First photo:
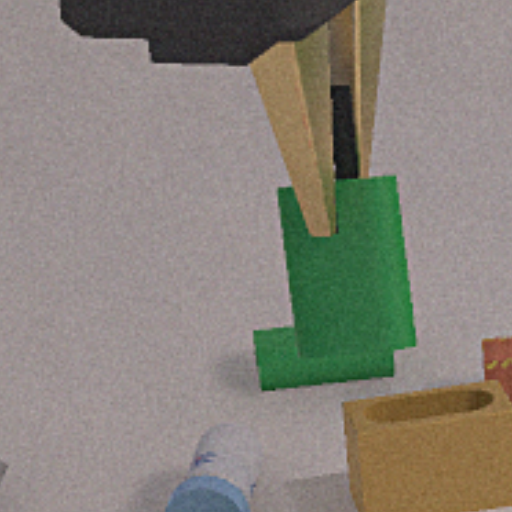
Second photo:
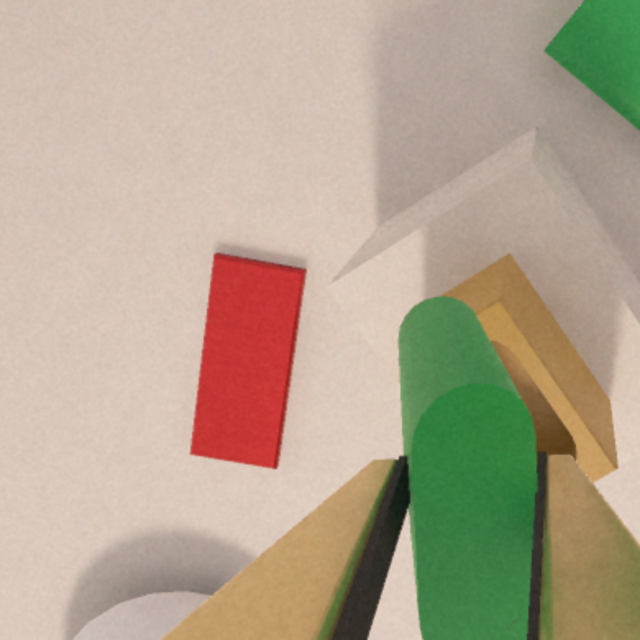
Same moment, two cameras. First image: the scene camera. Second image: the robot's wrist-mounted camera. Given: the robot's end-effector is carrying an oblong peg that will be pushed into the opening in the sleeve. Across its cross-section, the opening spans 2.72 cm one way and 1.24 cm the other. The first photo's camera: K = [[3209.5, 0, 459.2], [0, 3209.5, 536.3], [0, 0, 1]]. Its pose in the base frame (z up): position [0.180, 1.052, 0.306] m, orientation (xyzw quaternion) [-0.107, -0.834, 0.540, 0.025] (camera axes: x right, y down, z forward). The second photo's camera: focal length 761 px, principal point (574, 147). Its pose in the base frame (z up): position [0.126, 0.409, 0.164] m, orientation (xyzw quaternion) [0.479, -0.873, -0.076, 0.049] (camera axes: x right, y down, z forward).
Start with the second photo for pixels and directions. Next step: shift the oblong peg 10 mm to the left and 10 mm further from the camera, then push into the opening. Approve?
No. That move goes the wrong way. Swing the oblong peg's rear end 12° to the left and 11° further from the camera, pivoting on its leading end. Roll it 31° anticlockwise, as seen from its rear end. Shift the oblong peg 10 mm to the right and 10 mm further from the camera. Then push it straight in.
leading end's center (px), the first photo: (357, 351)
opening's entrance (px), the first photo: (428, 405)
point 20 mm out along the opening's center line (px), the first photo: (421, 314)
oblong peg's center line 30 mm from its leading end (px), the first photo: (338, 204)
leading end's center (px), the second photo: (442, 393)
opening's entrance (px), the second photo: (509, 416)
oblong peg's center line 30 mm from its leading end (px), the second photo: (471, 503)
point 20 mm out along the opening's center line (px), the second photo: (498, 500)
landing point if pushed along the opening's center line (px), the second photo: (457, 346)
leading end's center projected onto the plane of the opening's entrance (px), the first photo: (363, 415)
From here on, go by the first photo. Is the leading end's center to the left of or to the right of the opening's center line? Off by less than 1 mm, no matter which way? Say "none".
left
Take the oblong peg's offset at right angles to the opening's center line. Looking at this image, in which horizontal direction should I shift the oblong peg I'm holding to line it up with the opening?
To the right.
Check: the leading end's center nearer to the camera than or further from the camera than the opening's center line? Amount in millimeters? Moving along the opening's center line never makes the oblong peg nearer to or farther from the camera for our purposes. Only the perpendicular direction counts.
nearer, 2 mm
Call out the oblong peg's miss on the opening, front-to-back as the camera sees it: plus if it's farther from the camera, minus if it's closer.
-2 mm
